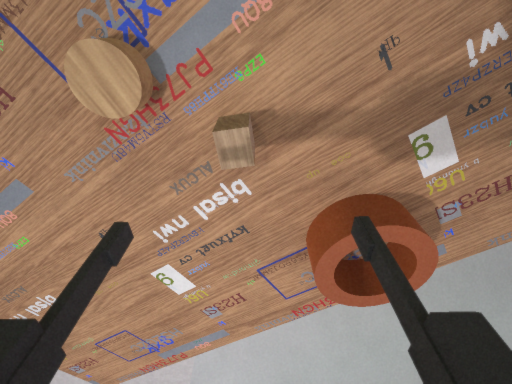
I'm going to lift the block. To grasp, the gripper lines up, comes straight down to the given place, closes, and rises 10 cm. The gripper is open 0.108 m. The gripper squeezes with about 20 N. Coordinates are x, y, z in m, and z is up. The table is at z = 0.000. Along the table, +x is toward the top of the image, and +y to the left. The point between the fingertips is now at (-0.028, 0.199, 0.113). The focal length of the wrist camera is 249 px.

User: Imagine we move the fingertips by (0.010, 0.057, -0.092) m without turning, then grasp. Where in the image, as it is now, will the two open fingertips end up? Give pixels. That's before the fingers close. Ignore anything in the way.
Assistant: (104, 141) and (242, 137)

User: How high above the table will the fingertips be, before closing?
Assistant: 0.021 m

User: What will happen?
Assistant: A finger hits the block on the way in.
